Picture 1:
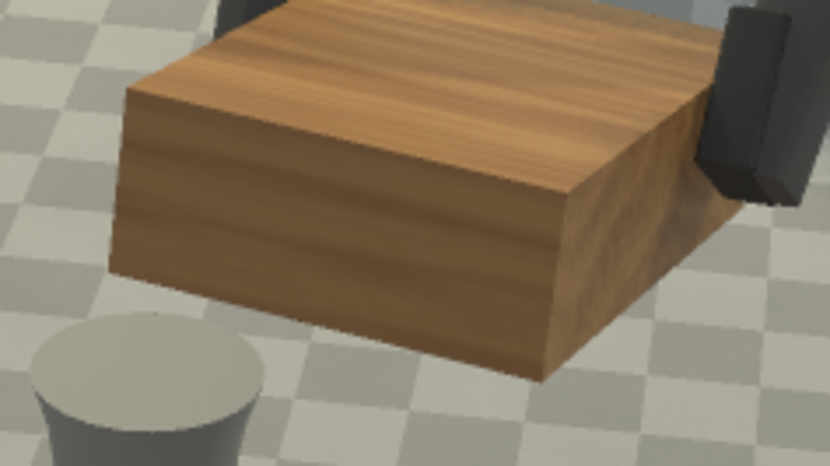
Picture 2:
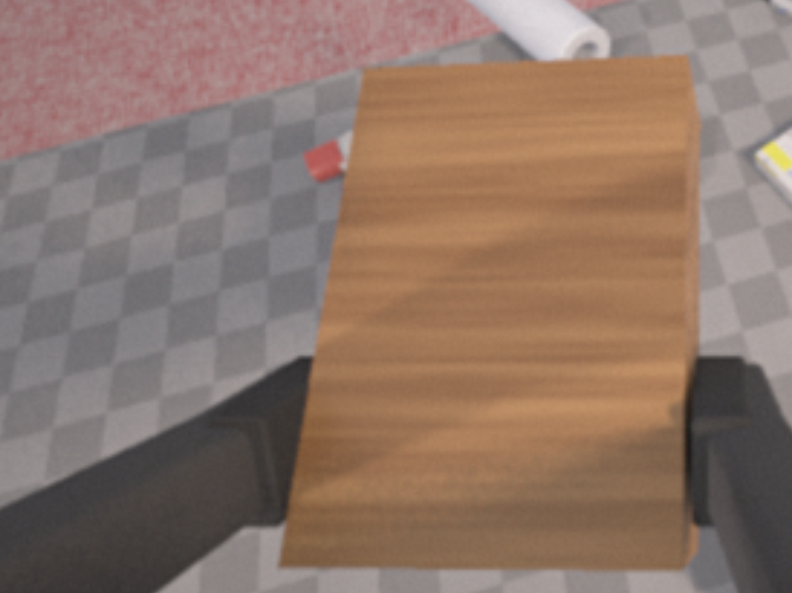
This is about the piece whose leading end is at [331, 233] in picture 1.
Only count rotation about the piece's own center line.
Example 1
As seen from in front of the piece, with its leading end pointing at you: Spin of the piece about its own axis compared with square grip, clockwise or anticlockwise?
clockwise

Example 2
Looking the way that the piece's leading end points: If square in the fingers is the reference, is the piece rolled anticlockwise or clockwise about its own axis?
anticlockwise

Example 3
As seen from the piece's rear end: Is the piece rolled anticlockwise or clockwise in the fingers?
anticlockwise
